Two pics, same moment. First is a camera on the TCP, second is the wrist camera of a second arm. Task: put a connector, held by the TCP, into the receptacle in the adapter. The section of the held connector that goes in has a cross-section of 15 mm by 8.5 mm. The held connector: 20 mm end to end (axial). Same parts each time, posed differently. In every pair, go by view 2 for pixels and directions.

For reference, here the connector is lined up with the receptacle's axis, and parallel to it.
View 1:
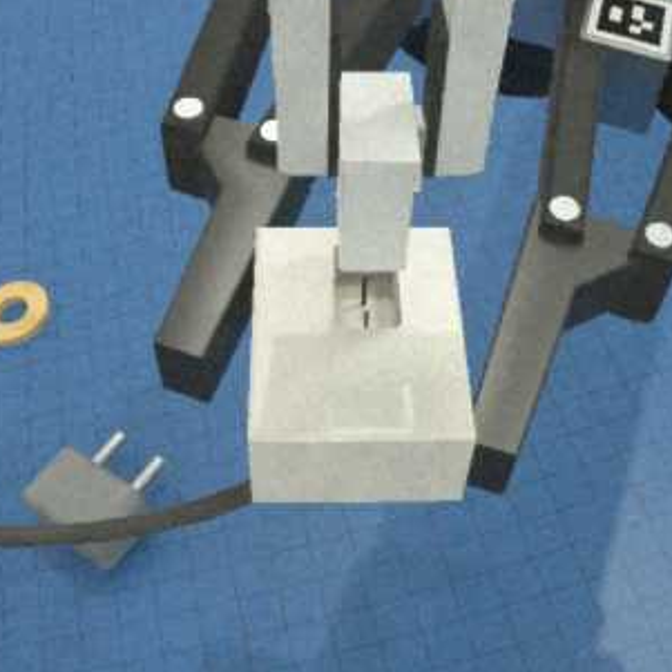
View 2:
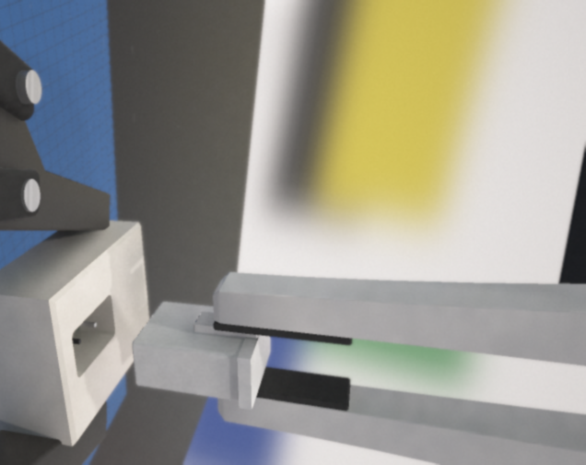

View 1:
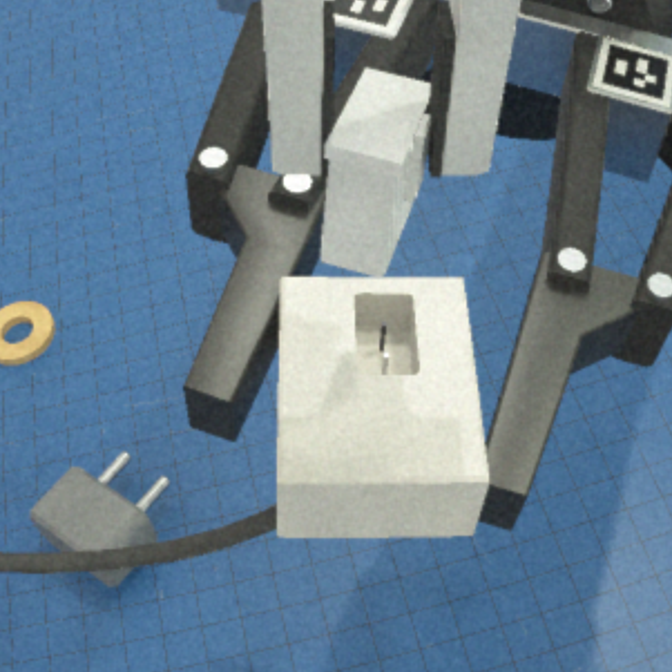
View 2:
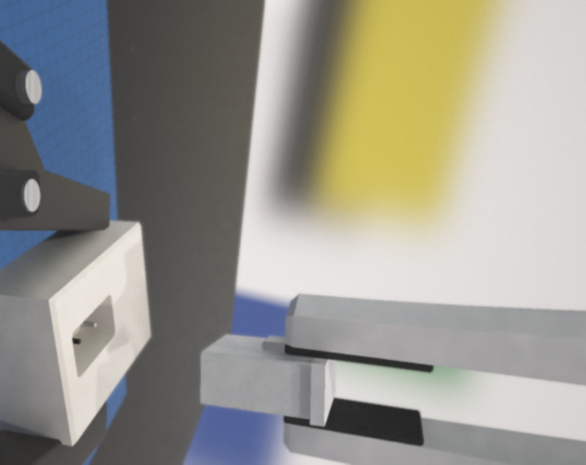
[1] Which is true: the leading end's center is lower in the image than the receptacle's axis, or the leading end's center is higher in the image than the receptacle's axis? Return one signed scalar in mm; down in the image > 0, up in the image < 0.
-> 2.8
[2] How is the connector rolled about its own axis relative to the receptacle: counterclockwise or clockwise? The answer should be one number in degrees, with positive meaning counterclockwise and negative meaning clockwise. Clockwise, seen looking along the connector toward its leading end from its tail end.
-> -19
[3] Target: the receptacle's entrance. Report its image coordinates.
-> (95,334)
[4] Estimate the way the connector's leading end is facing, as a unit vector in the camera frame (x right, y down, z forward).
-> [-0.93, -0.02, 0.37]
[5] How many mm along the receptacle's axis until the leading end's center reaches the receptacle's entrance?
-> 21.6 mm

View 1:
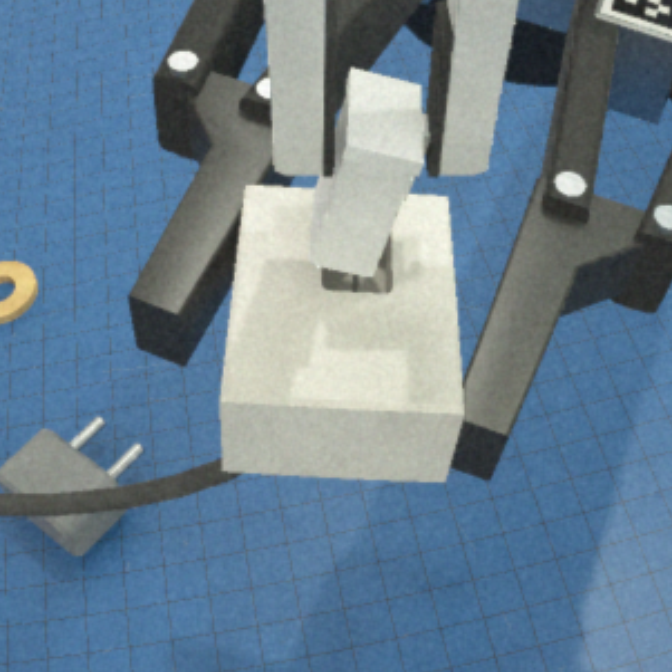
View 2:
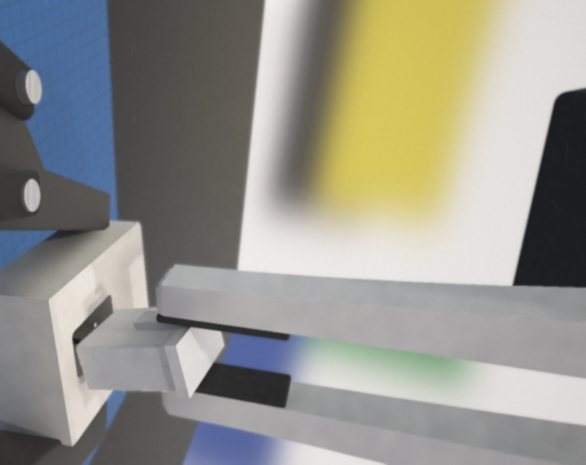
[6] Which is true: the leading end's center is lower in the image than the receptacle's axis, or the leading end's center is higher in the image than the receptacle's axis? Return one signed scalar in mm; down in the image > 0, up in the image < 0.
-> 2.1
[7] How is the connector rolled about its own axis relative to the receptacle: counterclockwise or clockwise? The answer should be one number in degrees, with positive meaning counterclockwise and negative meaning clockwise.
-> -2
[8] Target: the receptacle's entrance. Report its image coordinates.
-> (95,334)
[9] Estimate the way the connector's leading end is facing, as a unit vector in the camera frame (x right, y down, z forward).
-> [-0.89, 0.11, 0.45]
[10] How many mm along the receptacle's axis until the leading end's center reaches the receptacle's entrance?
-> 1.7 mm
